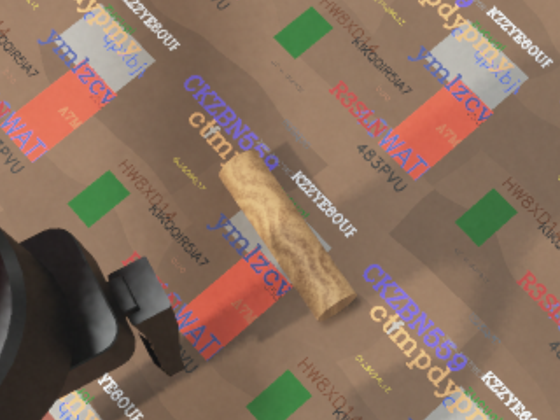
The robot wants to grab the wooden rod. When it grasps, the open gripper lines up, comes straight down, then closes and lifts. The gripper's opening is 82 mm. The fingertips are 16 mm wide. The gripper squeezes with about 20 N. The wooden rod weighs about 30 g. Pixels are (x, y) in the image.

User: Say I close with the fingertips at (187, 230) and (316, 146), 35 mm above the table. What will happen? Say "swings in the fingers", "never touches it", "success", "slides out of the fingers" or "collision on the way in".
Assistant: never touches it
